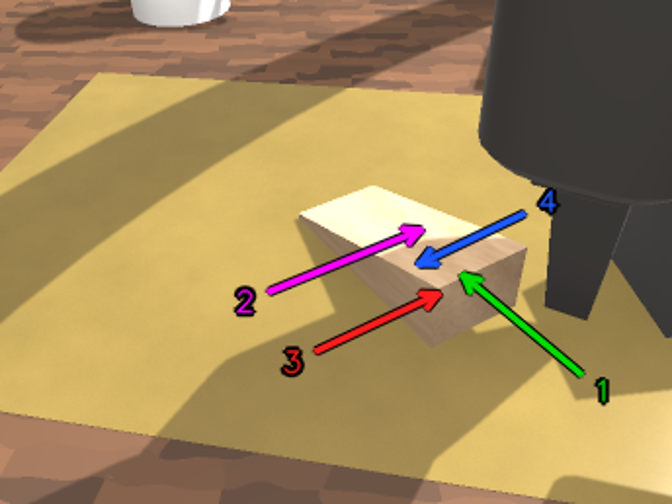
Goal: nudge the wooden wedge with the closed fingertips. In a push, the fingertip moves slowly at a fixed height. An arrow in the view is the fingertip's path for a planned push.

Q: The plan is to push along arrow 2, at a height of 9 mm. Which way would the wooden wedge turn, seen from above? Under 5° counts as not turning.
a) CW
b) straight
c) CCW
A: a
